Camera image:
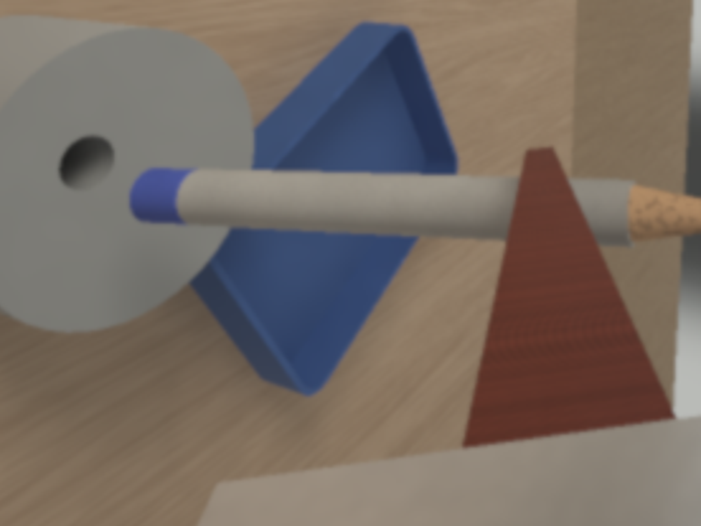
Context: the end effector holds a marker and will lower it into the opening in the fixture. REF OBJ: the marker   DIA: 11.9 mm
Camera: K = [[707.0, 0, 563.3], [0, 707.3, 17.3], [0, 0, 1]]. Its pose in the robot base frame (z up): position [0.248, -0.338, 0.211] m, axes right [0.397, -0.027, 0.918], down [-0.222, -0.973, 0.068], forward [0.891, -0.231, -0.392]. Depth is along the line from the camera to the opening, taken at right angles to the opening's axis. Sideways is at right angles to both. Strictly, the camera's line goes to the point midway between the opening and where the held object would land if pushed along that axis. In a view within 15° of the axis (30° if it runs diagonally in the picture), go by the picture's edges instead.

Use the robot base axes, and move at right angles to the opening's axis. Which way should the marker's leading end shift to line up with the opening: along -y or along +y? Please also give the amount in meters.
0.005 m +y

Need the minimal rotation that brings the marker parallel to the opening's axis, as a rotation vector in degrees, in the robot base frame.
[4, -9, 0]

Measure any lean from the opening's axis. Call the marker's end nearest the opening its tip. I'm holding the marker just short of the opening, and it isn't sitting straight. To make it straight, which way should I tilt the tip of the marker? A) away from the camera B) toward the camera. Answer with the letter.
A

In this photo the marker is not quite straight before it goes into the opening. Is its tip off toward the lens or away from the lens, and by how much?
Toward the lens, 5°

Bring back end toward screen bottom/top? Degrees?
Toward screen bottom, 9°

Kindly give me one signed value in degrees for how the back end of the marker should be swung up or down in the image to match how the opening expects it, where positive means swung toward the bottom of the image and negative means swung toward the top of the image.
+9°

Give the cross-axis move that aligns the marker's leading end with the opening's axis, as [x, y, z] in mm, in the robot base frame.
[-0.3, 4.9, 0.0]

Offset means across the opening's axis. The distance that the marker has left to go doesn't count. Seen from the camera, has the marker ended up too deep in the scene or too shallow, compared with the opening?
Too deep

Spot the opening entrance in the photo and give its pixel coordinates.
x=87, y=162

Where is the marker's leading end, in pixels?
x=148, y=195

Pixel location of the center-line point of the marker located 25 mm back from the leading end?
x=242, y=198

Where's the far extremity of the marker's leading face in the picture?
x=164, y=198

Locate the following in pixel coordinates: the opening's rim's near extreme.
x=61, y=156

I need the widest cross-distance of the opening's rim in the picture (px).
61

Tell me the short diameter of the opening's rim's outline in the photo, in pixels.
48

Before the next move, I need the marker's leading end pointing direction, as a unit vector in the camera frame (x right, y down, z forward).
[-0.96, 0.03, 0.26]

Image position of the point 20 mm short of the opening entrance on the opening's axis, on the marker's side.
x=146, y=176

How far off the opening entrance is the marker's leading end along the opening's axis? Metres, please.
0.019 m
